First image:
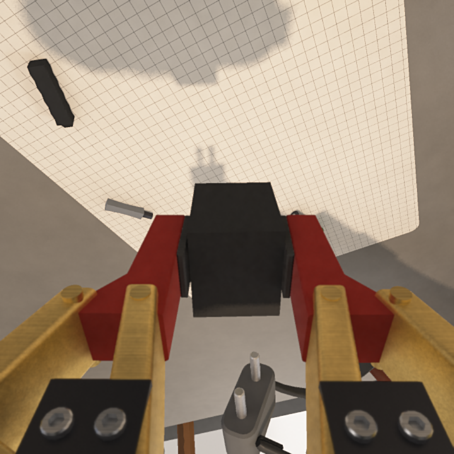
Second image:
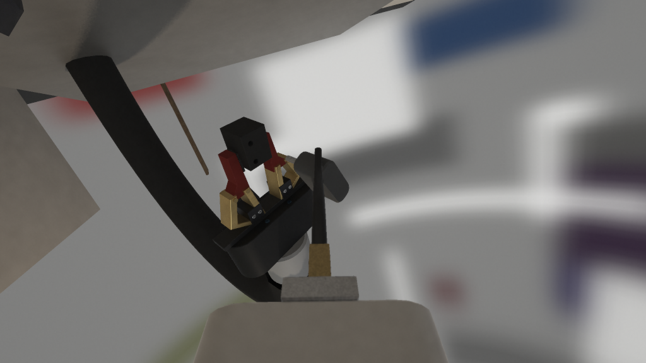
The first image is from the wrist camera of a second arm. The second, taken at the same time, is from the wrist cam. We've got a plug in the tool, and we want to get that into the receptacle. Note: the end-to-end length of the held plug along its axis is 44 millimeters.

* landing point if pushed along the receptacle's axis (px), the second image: x=251, y=146
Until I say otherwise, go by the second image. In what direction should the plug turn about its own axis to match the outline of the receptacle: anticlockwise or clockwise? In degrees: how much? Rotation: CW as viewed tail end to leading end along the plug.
clockwise, 24°
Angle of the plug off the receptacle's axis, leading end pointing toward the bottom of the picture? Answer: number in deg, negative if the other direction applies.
1
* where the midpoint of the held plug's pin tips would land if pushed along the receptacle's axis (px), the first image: x=249, y=273
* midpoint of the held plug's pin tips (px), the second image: x=293, y=165
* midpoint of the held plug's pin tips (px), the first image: x=247, y=372
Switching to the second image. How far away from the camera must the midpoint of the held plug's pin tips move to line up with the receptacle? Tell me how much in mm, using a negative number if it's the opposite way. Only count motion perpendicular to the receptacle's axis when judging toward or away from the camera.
5.1
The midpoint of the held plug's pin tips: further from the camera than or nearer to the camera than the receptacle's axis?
nearer
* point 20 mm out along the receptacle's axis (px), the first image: x=249, y=328
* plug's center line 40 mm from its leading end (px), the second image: x=332, y=181
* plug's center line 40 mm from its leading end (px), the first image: x=251, y=421
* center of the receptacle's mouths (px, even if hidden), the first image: x=250, y=285
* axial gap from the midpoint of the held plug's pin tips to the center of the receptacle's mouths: 51.6 mm
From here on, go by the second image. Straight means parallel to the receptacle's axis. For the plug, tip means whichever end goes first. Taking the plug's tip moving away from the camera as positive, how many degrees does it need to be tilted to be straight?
-7°
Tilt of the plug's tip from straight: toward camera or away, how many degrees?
Away, 7°
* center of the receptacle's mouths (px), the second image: x=253, y=152
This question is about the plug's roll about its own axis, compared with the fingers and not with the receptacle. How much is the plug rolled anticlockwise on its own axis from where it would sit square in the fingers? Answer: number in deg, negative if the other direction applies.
29
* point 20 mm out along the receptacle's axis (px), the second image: x=268, y=159
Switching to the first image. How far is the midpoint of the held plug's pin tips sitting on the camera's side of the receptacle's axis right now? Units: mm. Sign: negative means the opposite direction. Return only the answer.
-6.8
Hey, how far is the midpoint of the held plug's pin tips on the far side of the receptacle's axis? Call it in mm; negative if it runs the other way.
6.8
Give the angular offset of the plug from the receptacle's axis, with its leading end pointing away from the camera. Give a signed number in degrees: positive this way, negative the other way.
-6
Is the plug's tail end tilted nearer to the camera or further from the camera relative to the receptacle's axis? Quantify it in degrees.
further, 6°
